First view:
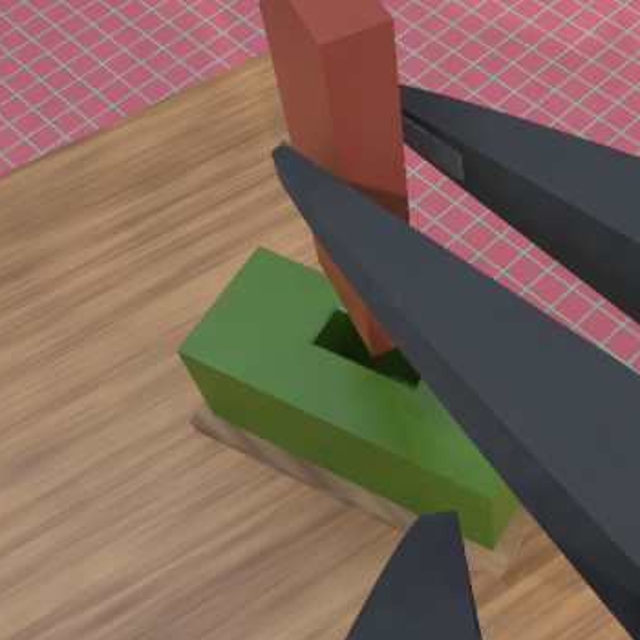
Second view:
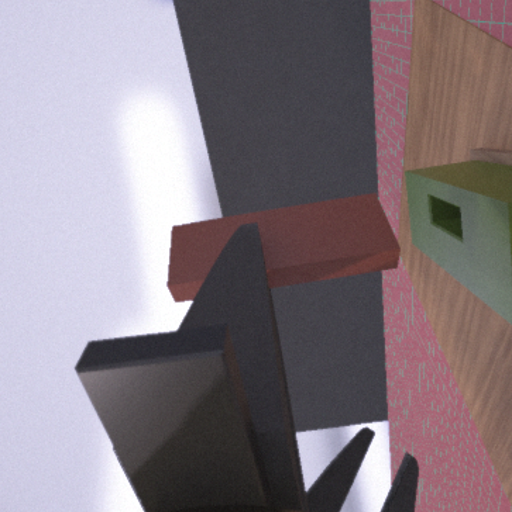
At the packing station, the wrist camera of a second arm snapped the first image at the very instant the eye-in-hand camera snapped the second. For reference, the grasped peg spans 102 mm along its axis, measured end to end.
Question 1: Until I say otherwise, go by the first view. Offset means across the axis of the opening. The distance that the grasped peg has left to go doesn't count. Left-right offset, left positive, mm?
-1 mm
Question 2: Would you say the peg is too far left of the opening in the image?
No
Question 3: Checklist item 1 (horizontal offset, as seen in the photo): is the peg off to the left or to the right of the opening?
Right
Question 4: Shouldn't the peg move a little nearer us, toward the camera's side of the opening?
No
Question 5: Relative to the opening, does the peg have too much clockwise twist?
Yes.
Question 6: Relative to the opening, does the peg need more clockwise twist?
No.
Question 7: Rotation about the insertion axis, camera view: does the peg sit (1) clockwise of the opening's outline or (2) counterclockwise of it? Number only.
1
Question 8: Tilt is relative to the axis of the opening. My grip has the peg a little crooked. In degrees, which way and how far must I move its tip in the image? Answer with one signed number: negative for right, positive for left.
-2°
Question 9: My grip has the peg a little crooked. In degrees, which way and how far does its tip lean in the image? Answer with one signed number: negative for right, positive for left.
2°
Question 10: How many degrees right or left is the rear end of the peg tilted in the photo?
2° right.
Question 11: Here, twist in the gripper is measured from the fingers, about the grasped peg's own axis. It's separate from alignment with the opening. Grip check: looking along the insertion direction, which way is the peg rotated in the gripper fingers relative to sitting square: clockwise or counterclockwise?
Clockwise
